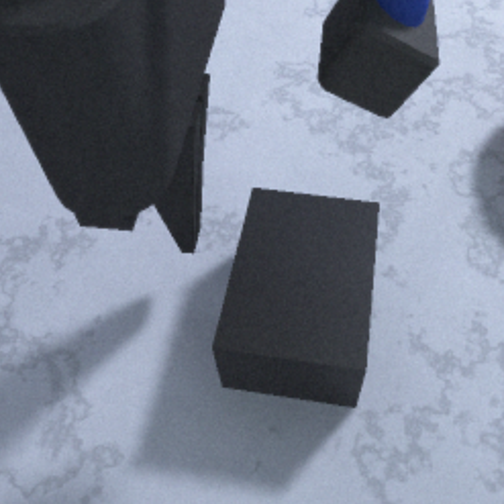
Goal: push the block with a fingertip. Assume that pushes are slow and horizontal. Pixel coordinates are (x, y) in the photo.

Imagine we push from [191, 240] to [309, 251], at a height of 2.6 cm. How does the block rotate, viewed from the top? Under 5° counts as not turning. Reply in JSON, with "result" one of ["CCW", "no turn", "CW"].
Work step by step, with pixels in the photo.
In the photo, it goes mostly right.
The center of mass is at [302, 293]. Projected to the push's height, it's at [302, 284].
The push's line passes above the center of mass.
Pushing right, above the center of mass, turns it clockwise.
Answer: {"result": "CW"}
